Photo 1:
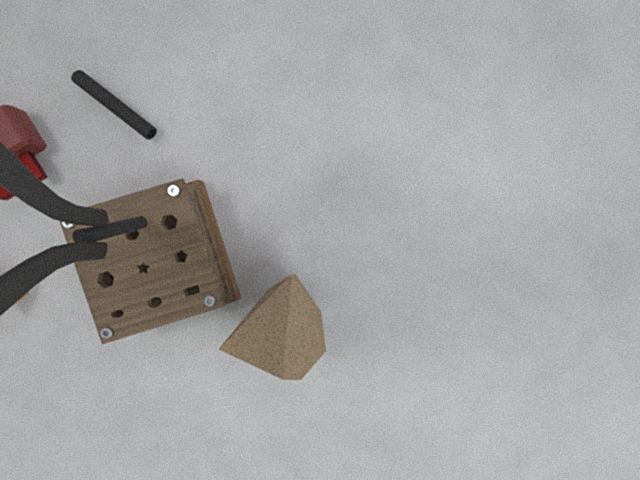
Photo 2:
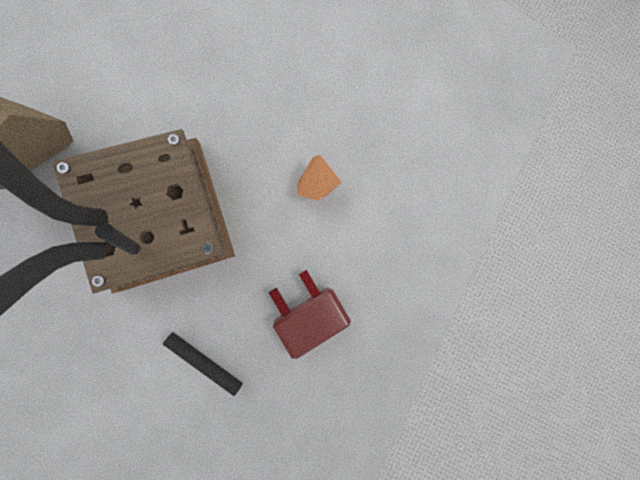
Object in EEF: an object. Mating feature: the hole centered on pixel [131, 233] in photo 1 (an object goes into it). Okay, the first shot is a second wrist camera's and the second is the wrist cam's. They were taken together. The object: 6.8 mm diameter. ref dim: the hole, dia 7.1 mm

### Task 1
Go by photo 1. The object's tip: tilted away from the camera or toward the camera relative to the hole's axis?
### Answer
toward
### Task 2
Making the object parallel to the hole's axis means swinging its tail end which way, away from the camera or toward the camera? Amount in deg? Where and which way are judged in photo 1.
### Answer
toward, 9 degrees
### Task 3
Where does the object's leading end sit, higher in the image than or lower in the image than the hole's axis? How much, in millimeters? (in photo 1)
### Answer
higher, 6 mm
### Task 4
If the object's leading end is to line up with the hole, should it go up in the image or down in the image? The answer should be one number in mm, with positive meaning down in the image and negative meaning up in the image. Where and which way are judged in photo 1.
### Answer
+6
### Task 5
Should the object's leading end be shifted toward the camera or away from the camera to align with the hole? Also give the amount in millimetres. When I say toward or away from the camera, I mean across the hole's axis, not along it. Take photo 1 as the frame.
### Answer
away, 6 mm
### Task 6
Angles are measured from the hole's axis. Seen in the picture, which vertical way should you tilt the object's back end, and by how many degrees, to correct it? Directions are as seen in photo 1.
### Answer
Up, 11°
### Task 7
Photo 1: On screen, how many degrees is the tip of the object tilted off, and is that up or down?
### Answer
11°, up
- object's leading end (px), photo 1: x=142, y=222
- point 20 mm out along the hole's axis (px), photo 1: x=106, y=234
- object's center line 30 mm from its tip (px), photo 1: x=95, y=233
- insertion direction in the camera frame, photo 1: [-0.03, -0.03, 1.00]
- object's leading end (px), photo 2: x=133, y=248
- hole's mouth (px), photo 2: x=146, y=237
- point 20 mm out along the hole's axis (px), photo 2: x=127, y=235
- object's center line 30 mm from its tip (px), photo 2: x=111, y=235
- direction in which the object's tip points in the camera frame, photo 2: [-0.25, 0.23, 0.94]
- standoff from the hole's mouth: 1 mm
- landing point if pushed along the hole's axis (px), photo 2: x=134, y=248
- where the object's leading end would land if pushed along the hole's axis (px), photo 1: x=143, y=222
